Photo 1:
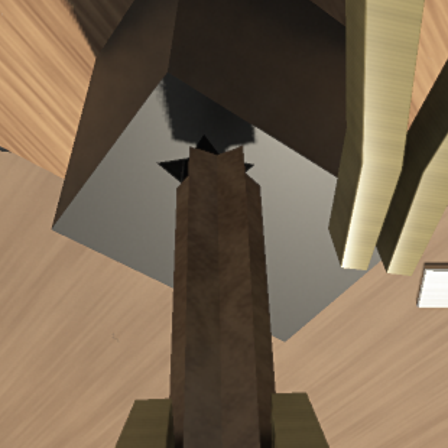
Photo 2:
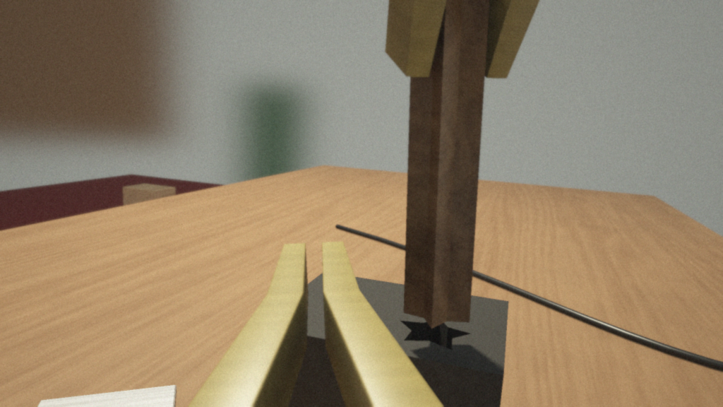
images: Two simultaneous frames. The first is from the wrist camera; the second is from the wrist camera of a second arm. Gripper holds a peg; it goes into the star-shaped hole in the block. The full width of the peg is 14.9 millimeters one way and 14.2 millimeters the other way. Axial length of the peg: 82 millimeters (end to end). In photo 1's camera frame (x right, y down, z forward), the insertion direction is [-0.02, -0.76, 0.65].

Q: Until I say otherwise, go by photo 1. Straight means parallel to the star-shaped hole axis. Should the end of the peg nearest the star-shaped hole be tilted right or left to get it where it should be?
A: right
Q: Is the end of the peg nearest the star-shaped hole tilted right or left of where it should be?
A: left
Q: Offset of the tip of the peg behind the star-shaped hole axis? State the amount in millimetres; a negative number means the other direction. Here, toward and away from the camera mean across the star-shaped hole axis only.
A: -6.8
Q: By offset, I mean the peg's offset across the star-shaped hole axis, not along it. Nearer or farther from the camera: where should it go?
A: farther
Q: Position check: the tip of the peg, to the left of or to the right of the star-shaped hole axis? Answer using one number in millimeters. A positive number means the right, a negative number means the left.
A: 2.1
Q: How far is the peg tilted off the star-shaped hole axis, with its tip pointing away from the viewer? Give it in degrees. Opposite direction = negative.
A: 2
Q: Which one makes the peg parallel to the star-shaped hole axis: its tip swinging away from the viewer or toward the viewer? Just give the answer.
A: Toward
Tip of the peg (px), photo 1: (218, 175)
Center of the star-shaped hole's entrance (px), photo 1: (206, 176)
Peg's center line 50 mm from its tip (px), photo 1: (222, 401)
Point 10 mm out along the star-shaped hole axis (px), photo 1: (203, 211)
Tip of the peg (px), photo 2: (437, 313)
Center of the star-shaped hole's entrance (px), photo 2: (432, 331)
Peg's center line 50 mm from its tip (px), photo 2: (447, 89)
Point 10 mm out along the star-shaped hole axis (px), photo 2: (436, 293)
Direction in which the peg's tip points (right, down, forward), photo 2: [-0.01, 0.97, 0.22]
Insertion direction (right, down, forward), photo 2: [-0.05, 0.98, 0.18]
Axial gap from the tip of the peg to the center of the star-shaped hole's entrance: 7.9 mm
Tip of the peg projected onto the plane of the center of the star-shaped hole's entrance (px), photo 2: (434, 345)
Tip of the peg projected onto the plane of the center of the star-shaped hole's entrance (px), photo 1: (220, 148)
